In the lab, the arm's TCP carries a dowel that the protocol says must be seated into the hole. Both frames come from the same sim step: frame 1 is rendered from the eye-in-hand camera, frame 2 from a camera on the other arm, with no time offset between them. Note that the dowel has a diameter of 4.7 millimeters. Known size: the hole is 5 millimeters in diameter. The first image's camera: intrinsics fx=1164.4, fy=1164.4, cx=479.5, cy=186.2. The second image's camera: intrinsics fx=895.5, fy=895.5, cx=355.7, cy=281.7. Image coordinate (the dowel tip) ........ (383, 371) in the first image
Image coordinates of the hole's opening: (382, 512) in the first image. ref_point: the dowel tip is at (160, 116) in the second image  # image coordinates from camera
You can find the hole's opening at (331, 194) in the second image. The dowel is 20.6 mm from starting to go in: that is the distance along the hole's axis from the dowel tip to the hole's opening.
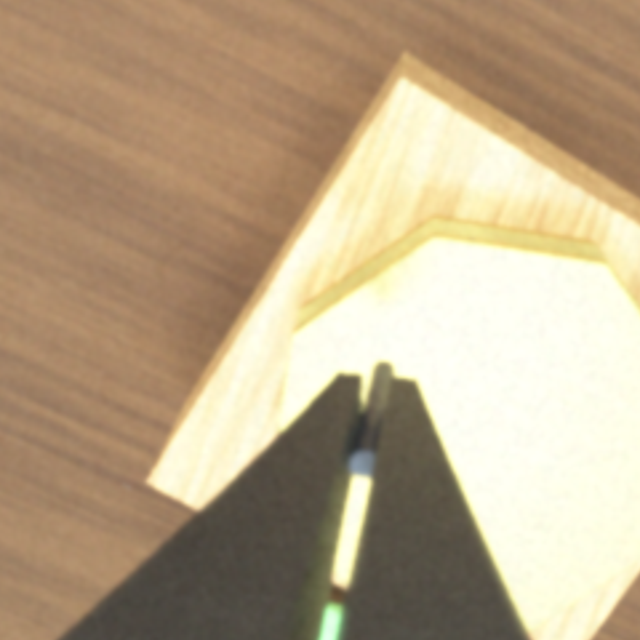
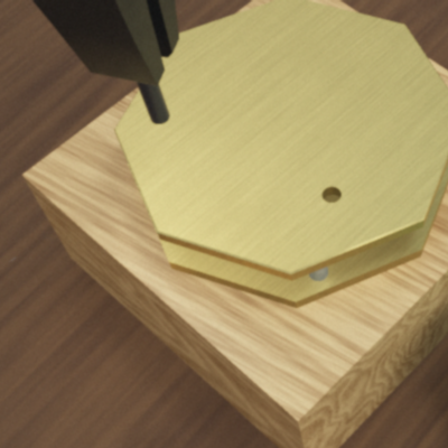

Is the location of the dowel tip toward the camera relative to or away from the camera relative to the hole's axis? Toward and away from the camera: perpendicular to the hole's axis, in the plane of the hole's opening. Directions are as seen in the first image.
toward

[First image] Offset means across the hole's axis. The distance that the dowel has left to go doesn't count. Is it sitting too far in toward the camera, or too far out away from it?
Too far in toward the camera

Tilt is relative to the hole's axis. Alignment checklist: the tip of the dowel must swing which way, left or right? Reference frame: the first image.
left

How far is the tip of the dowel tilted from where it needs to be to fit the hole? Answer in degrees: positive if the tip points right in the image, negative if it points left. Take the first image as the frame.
+2°
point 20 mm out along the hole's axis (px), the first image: (378, 564)
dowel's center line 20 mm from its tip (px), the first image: (374, 415)
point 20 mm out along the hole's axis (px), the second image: (327, 145)
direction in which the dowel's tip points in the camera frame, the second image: [0.03, 0.45, 0.89]
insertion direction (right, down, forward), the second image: [0.02, 0.49, 0.87]
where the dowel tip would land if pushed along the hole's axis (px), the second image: (177, 168)
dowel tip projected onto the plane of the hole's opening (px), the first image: (387, 332)
